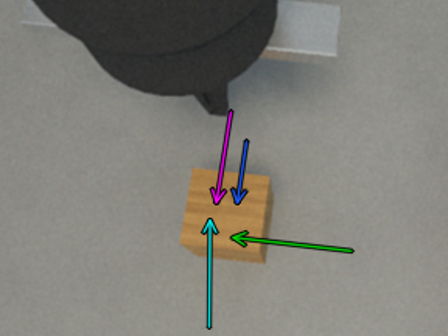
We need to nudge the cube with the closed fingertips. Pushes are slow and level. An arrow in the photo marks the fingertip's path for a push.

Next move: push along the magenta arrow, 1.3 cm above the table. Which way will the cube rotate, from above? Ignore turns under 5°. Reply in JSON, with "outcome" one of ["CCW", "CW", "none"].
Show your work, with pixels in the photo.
The push goes from [231, 111] to [216, 202].
In the photo, it goes mostly down.
The center of mass is at [231, 219].
The push's line passes left of the center of mass.
Pushing down, left of the center of mass, turns it counterclockwise.
Answer: {"outcome": "CCW"}
